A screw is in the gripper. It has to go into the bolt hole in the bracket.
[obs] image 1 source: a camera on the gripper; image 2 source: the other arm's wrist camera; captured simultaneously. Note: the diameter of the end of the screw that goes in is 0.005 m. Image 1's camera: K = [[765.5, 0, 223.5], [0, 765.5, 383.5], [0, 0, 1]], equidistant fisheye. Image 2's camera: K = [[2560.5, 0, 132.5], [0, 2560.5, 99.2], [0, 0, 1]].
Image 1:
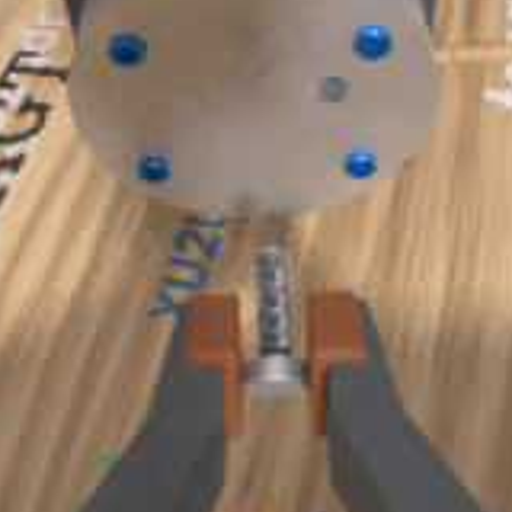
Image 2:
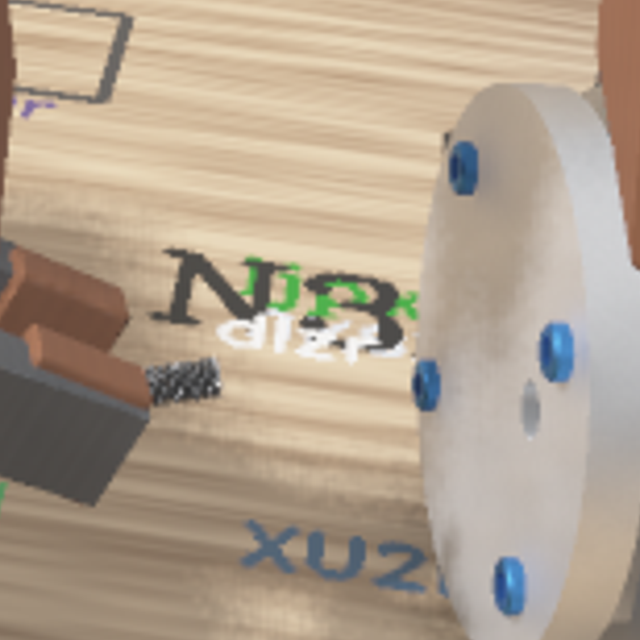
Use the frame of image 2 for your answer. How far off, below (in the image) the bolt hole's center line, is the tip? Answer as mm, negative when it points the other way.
-3.4
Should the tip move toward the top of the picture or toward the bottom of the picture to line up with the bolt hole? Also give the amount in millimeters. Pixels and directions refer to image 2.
down, 3.4 mm
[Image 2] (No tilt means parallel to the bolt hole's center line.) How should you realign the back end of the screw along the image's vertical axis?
Tilt it up
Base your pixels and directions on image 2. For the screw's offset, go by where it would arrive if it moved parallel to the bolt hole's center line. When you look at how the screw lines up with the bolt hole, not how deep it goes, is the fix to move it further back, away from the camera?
No
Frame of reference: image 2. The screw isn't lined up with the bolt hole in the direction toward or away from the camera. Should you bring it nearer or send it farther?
Nearer
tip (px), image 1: [271, 254]
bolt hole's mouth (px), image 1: [331, 90]
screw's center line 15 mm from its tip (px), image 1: [274, 349]
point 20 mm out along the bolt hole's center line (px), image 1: [339, 177]
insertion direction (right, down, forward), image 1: [0.02, -0.91, 0.42]
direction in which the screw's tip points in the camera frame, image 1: [-0.01, -0.97, 0.26]
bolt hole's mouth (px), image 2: [530, 410]
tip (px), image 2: [218, 376]
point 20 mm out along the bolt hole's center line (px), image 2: [350, 409]
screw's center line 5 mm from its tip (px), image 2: [174, 383]
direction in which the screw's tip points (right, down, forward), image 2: [0.99, -0.14, 0.09]
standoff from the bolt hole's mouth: 32.3 mm
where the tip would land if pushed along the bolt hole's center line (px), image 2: [500, 379]
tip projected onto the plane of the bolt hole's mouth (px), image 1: [268, 104]
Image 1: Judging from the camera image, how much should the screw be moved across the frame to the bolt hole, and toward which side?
11.0 mm toward the right
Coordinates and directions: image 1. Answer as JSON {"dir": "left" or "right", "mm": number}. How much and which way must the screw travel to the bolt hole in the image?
{"dir": "right", "mm": 11.0}
